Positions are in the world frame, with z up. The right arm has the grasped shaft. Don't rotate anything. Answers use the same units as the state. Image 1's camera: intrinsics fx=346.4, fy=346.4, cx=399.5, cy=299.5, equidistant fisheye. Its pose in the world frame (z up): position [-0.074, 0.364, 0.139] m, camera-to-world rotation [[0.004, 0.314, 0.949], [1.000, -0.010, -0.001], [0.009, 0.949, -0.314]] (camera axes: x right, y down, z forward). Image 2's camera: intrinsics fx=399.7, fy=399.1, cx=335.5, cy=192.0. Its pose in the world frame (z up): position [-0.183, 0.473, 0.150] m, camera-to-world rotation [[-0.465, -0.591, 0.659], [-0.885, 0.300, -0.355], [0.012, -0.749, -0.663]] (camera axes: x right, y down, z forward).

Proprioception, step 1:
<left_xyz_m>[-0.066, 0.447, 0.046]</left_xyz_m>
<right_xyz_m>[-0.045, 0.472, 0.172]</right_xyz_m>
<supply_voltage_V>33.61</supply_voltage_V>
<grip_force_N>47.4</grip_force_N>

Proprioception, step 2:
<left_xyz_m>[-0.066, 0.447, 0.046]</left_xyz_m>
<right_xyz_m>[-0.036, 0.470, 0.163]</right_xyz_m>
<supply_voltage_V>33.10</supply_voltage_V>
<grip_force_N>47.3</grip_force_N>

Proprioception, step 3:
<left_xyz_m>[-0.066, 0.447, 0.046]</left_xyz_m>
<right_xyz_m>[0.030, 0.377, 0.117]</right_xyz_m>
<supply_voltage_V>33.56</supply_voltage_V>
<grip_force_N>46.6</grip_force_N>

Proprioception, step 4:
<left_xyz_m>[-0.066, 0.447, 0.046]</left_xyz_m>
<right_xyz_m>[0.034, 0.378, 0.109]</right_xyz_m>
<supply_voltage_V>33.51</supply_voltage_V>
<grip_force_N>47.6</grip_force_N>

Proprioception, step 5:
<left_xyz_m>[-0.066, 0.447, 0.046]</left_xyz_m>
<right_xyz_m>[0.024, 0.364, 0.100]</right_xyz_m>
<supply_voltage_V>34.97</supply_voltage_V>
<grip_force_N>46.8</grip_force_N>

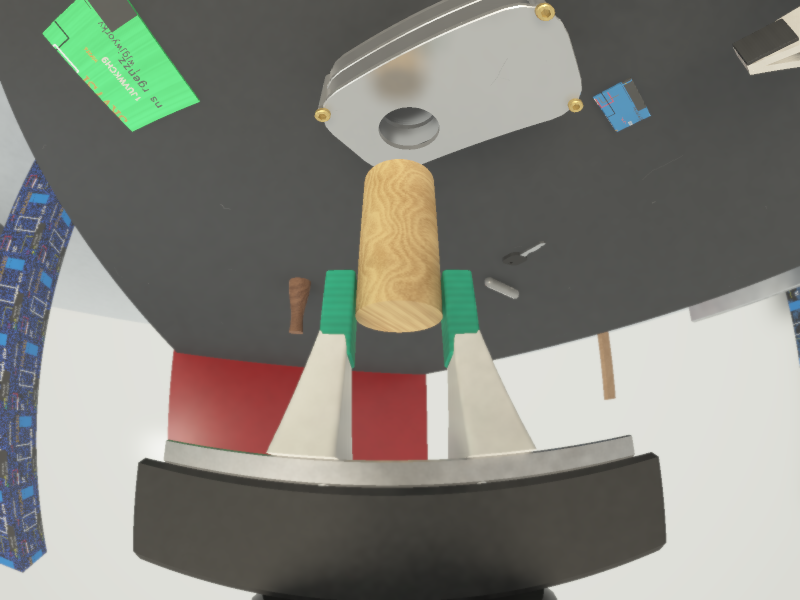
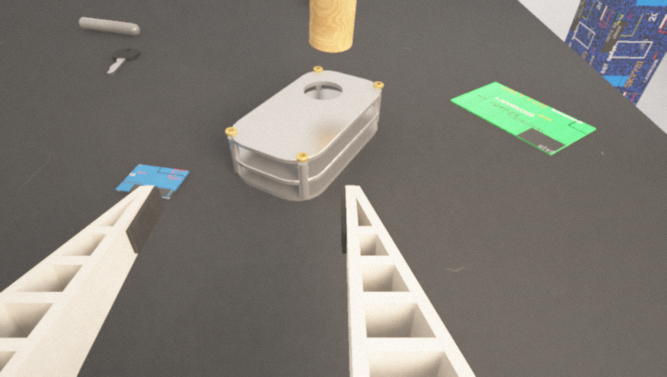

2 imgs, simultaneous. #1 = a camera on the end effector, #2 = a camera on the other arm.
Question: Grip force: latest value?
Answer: 46.8 N
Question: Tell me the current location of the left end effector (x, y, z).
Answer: [-0.066, 0.447, 0.046]
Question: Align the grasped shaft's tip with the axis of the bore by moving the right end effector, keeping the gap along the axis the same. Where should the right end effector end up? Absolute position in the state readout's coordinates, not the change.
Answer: [0.026, 0.368, 0.100]
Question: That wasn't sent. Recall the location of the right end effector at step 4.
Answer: [0.034, 0.378, 0.109]
